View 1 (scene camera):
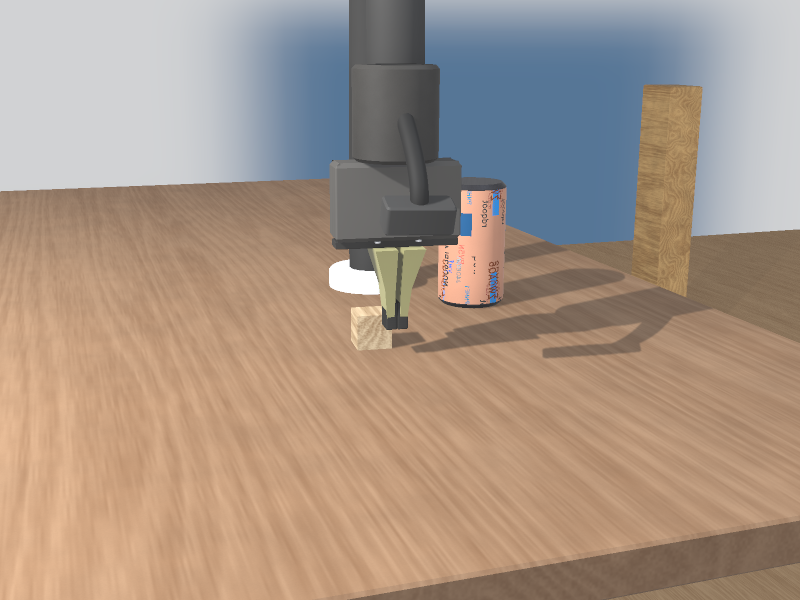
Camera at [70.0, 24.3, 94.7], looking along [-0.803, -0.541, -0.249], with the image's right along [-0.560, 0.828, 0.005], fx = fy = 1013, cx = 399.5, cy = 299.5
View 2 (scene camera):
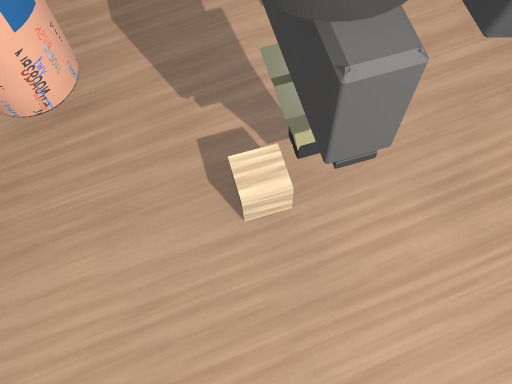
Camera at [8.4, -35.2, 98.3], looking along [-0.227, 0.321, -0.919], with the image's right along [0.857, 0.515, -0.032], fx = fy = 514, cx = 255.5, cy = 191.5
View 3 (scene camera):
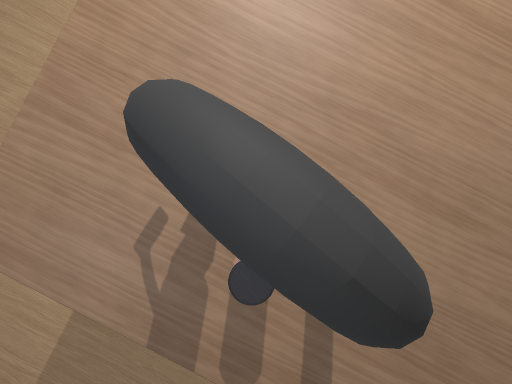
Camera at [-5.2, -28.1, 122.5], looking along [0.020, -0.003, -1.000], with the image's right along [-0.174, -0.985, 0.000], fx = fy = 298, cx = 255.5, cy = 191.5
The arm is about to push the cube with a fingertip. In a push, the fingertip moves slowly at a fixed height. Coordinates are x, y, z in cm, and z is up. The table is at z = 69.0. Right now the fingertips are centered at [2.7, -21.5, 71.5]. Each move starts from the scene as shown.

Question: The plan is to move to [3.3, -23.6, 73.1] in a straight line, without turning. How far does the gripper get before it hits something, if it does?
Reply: All the way

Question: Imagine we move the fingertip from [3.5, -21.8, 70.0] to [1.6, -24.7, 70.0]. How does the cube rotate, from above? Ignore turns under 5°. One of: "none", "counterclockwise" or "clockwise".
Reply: none

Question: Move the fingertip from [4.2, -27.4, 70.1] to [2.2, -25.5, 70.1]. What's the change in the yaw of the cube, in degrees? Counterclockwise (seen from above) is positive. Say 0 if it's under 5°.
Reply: 0

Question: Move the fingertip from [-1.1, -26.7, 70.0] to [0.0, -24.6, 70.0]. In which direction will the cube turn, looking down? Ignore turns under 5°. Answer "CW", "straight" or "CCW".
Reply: CW

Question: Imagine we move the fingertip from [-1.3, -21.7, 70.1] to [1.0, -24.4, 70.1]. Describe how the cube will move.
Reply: It slides along with almost no turn.

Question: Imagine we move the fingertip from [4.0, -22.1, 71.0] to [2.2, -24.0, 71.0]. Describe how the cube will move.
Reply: It slides along with almost no turn.

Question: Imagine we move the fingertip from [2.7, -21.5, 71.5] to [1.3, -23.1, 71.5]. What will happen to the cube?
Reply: It slides, and turns counterclockwise by about 15° (seen from above).
